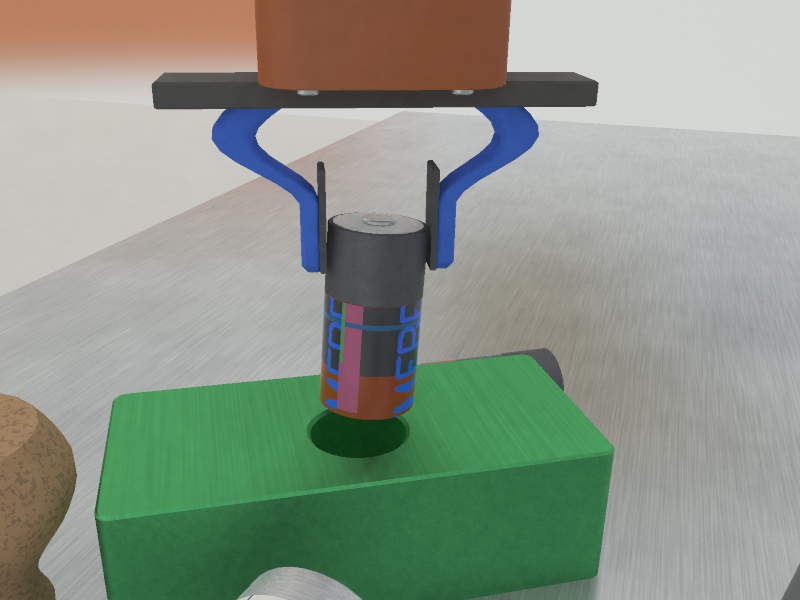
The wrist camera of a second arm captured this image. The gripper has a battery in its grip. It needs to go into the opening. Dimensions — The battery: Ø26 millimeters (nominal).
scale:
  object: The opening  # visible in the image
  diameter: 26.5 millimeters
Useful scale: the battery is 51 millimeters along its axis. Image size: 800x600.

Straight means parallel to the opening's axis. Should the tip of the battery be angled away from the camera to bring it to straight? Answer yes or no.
yes

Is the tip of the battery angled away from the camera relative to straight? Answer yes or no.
no

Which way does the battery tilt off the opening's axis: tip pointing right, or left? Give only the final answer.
Left

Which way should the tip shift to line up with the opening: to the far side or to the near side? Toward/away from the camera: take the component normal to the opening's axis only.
Near side

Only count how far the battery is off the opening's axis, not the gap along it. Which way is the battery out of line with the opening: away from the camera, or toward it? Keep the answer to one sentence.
It is out of line away from the camera.

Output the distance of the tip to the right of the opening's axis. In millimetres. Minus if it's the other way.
2.3

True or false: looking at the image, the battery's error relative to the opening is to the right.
True

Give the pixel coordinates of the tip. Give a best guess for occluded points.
(366, 399)

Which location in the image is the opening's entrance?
(358, 429)

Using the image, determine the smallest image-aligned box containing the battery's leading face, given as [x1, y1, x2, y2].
[319, 380, 413, 421]

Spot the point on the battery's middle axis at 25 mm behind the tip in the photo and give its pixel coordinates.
(372, 314)

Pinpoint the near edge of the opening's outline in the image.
(358, 455)

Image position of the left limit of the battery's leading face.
(319, 397)

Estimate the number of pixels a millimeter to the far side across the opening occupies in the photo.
1.9

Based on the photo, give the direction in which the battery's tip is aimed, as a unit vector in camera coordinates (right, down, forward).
[-0.07, 0.95, 0.31]

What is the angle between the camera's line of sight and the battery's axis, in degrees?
65

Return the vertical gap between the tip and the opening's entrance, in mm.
6.8

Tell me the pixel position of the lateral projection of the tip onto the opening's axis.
(358, 407)

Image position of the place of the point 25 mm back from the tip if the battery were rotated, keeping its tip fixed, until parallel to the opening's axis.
(366, 316)

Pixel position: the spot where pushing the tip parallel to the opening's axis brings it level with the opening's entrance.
(366, 420)

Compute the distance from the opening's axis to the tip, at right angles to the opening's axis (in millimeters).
4.9
